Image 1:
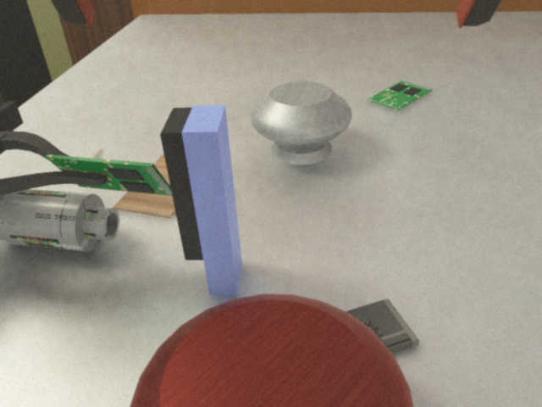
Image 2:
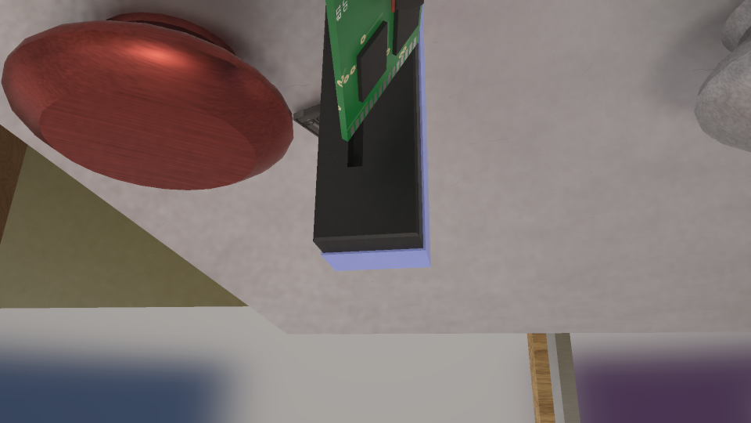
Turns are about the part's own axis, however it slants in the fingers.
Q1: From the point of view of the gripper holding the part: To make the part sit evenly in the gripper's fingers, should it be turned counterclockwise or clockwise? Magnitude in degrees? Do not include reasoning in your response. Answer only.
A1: Counterclockwise, 31°

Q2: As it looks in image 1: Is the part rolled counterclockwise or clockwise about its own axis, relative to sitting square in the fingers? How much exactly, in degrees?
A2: Counterclockwise, 31°

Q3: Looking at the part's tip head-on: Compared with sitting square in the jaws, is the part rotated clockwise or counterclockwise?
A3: Counterclockwise

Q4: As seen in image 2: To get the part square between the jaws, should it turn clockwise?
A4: No
